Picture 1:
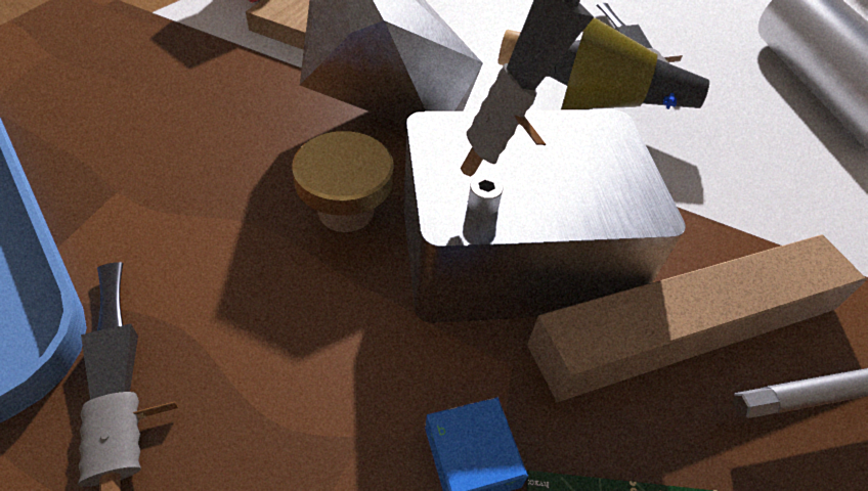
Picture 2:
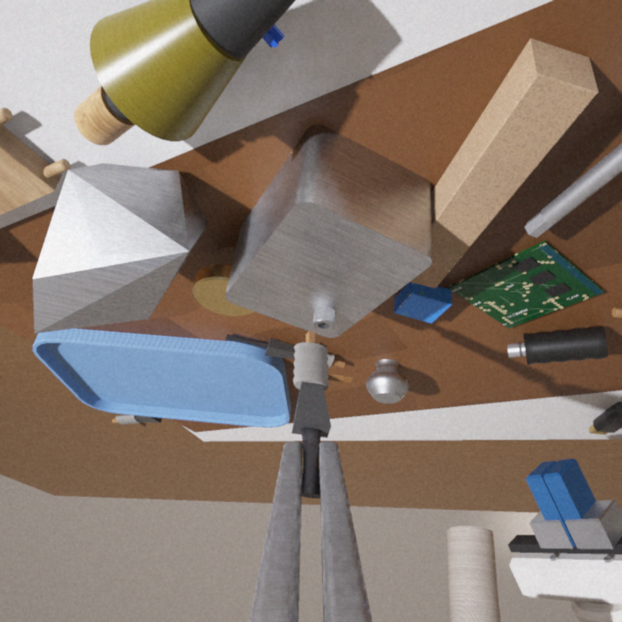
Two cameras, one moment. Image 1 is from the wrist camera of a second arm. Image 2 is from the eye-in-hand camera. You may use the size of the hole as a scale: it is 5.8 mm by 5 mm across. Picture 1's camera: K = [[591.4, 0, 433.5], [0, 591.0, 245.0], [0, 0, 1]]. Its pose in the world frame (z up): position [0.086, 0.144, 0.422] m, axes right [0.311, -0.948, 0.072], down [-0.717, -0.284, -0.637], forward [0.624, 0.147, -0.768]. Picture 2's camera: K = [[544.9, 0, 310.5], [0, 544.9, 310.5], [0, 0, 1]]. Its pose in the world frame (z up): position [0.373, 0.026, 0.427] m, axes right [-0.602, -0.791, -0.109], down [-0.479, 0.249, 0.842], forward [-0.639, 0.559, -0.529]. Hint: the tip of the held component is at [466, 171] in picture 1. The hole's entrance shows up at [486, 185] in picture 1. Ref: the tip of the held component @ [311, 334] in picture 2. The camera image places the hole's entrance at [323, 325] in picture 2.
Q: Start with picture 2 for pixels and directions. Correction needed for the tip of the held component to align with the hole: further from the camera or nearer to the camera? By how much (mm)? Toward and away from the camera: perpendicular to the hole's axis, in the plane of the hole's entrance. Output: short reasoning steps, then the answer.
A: Picture 2: leading end at [311, 334], hole at [323, 325]
Picture 1: leading end at [466, 171], hole at [486, 185]
Let g be the gap along the axis, d the offset away from picture 2's camera, and s the offset to the right in picture 2
s ≈ -5.1 mm
In picture 2 it looks 4.6 mm out along the axis: 0.86 g + 0.51 d + 0.01 s = 4.6
In picture 1 it looks 2.9 mm out along the axis: 0.72 g - 0.47 d - 0.51 s = 2.9
Solving: g = 3.0 mm, d = 4.0 mm
Answer: nearer, 4.0 mm

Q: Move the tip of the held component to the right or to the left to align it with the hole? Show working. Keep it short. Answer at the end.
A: Leading end at [311, 334], hole at [323, 325]
Gap along the axis ≈ 3.1 mm
Pushed straight in, it lands at [311, 329]
Its miss has a component of 11.2 px to the left
Scale that way ≈ 2.21 px/mm
Offset = 11.2 / 2.21 = 5.1 mm
Answer: right

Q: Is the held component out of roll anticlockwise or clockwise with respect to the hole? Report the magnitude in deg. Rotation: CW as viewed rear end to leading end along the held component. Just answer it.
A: anticlockwise, 18 deg

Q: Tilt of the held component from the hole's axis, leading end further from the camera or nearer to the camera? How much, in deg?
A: further, 19 deg

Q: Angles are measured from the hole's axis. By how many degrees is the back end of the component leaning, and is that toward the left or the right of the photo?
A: 5°, toward the right.

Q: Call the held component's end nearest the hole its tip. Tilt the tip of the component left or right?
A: Right
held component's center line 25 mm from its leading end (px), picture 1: [507, 100]
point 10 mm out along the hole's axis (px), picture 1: [491, 160]
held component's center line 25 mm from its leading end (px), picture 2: [311, 374]
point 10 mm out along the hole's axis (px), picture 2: [321, 345]
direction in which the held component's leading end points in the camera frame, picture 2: [0.00, -0.63, 0.78]
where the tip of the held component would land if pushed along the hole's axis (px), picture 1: [465, 179]
